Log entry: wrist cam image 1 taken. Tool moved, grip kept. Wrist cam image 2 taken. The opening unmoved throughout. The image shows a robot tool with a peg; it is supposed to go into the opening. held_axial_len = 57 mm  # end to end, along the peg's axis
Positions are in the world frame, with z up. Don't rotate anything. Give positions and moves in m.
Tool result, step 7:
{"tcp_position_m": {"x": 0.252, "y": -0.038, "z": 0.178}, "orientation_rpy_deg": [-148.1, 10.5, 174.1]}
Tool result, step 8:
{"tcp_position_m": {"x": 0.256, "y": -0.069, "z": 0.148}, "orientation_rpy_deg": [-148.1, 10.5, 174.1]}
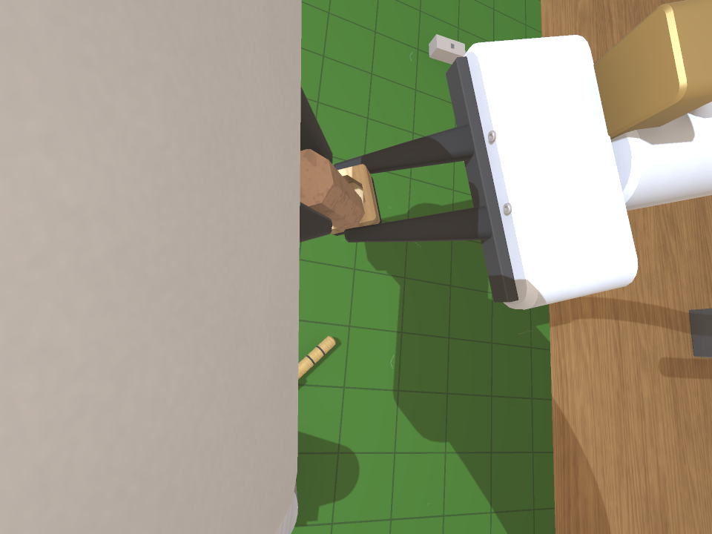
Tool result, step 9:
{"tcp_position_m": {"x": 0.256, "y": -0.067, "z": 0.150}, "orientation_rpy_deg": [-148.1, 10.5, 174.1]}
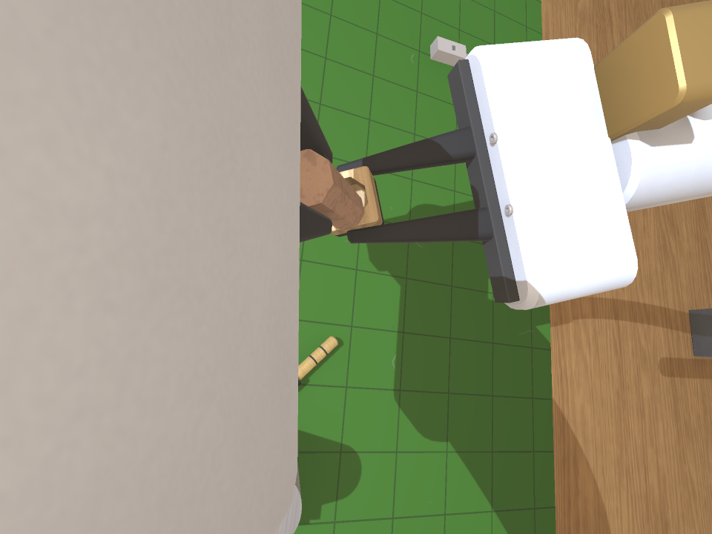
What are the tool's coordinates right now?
{"x": 0.256, "y": -0.067, "z": 0.150}
